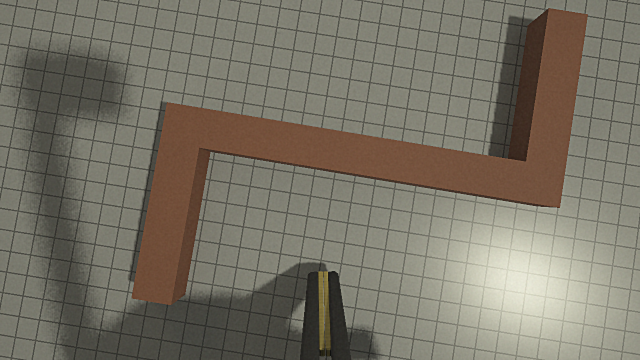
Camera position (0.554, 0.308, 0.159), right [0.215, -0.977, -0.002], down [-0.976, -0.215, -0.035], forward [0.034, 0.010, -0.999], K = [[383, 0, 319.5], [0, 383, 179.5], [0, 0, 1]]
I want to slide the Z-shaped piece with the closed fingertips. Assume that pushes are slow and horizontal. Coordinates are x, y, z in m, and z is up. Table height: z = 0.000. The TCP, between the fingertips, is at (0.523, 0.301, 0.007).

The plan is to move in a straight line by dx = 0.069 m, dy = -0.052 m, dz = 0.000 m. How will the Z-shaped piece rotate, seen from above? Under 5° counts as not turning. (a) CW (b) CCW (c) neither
b
